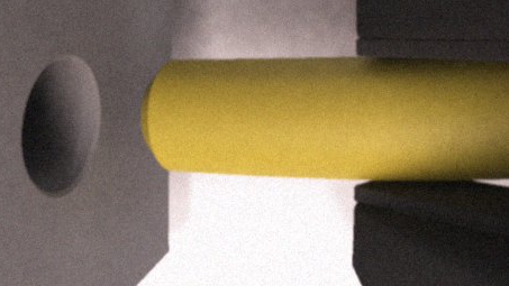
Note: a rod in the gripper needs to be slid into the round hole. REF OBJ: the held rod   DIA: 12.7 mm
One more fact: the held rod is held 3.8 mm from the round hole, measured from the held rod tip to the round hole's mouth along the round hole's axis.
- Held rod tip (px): x=159, y=114
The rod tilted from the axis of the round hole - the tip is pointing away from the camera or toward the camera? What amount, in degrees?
5.0° away
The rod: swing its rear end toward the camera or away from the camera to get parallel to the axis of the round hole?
Away
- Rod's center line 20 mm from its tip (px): x=332, y=118
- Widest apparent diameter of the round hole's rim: 136 px
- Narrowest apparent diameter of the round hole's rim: 73 px
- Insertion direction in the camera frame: [-0.97, -0.07, 0.21]
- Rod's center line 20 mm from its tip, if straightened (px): x=334, y=134
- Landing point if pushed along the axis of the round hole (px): x=130, y=110
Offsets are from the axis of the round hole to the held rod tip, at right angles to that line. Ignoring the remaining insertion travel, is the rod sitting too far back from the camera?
Yes.
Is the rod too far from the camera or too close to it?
Too far from the camera, by 14 mm.
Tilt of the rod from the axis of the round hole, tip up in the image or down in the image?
Down
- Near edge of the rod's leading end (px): x=140, y=111
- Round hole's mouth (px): x=65, y=126
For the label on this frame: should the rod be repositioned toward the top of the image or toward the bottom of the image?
Bottom
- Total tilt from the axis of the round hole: 6.8°
